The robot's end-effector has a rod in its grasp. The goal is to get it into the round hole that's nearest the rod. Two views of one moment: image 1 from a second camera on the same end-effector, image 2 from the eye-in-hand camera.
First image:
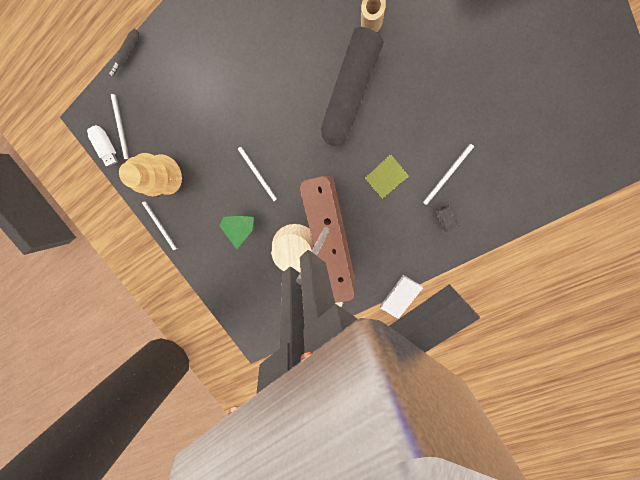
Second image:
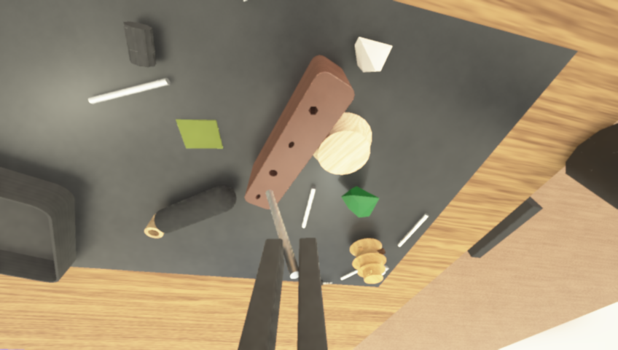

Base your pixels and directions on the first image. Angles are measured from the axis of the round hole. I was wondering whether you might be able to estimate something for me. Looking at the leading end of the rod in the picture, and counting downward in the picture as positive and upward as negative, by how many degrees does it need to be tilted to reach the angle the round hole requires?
+16°
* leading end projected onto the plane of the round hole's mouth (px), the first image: [329, 223]
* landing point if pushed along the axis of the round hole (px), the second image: [272, 170]
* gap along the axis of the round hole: 23.0 mm
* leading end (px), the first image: [326, 229]
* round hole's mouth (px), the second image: [273, 173]
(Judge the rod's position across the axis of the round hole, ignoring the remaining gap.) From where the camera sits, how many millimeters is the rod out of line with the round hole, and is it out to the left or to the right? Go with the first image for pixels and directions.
1.9 mm, to the right
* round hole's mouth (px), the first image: [327, 221]
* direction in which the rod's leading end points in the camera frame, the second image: [-0.32, -0.51, 0.80]
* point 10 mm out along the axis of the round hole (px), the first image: [325, 224]
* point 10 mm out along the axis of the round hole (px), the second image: [271, 182]
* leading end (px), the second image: [269, 192]
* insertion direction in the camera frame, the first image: [0.14, -0.27, 0.95]
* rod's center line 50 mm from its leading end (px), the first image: [306, 269]
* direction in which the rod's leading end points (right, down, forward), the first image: [0.27, -0.52, 0.81]
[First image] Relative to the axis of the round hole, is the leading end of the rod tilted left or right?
right
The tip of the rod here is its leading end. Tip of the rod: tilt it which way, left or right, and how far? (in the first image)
8° to the left
